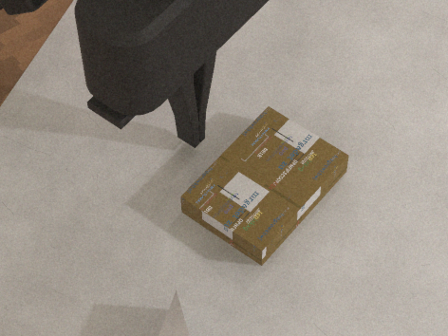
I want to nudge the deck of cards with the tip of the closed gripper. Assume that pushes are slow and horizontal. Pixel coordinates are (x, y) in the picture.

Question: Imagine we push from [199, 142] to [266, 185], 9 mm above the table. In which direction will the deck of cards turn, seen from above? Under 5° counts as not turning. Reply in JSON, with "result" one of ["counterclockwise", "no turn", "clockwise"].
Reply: {"result": "no turn"}
